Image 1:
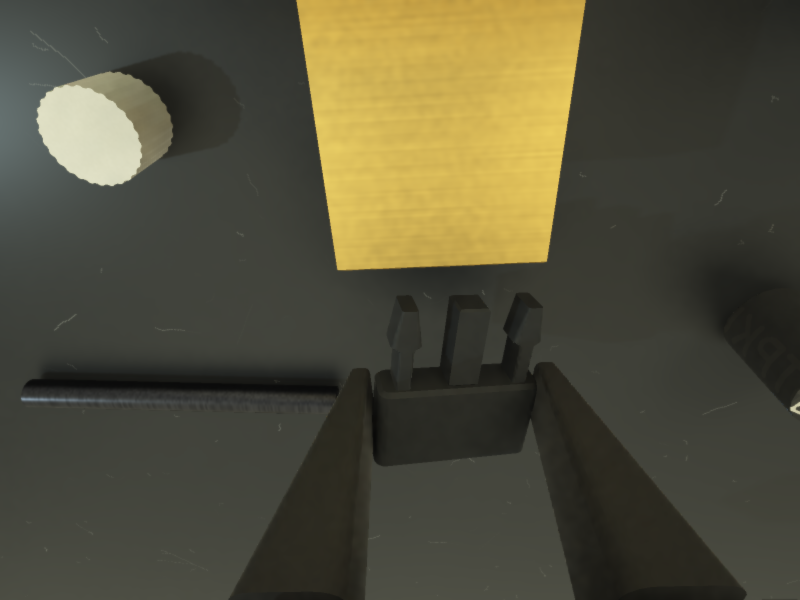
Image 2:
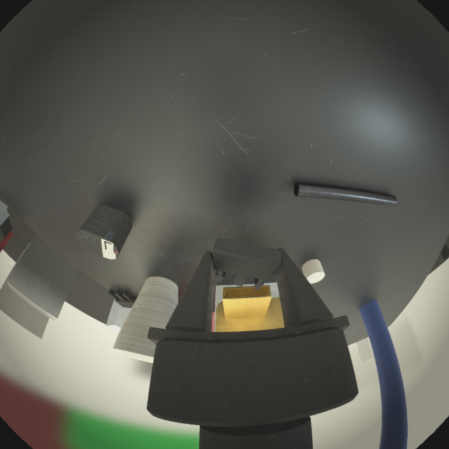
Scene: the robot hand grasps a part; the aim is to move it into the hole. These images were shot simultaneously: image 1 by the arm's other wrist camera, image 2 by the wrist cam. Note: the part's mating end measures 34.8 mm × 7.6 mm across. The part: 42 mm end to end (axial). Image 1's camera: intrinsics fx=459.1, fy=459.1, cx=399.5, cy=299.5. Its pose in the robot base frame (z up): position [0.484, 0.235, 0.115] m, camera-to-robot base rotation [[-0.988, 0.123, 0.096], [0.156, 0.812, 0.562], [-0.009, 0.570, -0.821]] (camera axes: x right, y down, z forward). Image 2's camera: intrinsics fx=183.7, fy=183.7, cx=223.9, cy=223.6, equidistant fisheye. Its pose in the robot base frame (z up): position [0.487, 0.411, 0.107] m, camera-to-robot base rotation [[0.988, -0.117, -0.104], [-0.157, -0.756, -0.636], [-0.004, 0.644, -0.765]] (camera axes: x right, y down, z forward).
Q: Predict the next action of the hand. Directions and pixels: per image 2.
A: Swing the part's back end 8° left and 7° away from the camera, pivoting on its leading end. Twist it 12° counterclockwise, as seen from its back end. Move the part 6.9 mm right and 1.4 mm towards the camera. Then push it straight in.
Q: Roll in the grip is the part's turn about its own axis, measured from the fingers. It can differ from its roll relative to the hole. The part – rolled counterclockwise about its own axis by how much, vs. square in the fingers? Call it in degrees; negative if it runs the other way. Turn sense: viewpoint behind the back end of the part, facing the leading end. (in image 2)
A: -12
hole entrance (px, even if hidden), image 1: (439, 252)
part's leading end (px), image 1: (470, 301)
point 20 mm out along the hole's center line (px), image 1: (439, 332)
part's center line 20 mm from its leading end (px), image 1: (457, 377)
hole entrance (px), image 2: (246, 292)
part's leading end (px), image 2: (238, 281)
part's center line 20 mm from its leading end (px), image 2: (242, 268)
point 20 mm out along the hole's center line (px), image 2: (248, 278)
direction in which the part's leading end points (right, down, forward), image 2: [-0.07, 0.67, 0.74]
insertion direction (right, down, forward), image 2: [0.05, 0.76, 0.64]
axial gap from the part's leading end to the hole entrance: 13.5 mm
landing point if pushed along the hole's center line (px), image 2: (238, 290)
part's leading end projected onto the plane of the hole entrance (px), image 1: (472, 246)
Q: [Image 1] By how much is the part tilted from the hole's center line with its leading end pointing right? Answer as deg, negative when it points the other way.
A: +6
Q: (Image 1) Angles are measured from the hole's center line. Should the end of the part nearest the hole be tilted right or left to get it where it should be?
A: left
